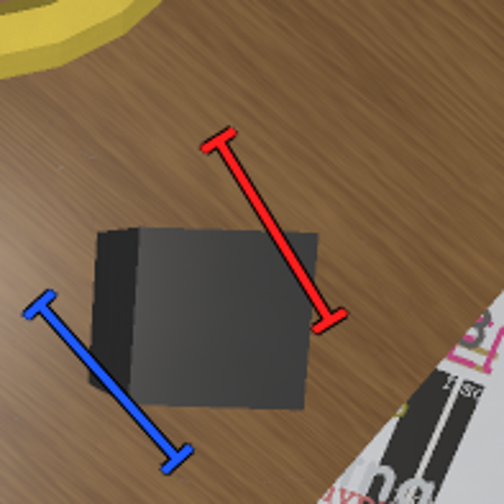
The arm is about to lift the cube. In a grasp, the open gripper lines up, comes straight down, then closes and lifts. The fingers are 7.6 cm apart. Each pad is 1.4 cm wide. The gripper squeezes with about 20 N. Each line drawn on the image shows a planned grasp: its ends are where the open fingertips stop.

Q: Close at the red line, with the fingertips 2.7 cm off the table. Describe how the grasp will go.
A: It slips out as the fingers close.
